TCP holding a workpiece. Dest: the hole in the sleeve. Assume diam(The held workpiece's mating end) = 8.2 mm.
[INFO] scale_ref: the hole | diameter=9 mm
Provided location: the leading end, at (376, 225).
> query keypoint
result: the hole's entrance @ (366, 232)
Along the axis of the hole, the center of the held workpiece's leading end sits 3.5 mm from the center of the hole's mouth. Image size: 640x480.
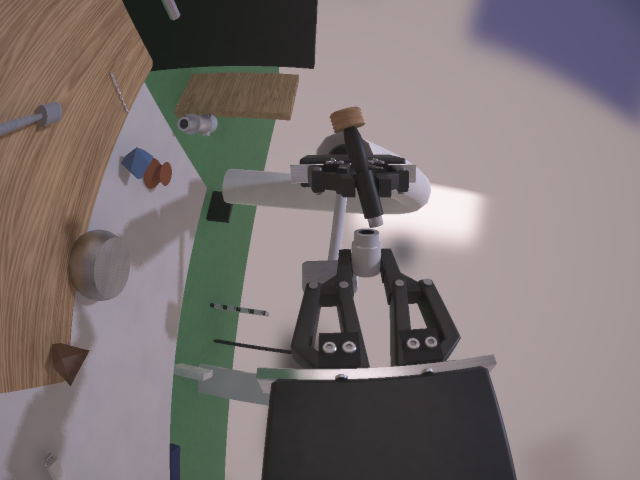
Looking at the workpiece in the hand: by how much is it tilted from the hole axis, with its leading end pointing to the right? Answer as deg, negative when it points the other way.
16
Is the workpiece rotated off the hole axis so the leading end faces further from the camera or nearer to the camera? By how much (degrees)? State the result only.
6° nearer
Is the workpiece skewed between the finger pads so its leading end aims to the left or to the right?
right
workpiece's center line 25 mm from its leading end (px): (365, 182)
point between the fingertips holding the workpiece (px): (367, 188)
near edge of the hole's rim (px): (366, 234)
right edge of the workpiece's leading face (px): (383, 224)
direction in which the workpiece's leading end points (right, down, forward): [0.27, 0.95, 0.17]
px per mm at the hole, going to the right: 1.8
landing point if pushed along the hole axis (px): (376, 231)
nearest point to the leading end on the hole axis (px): (366, 226)
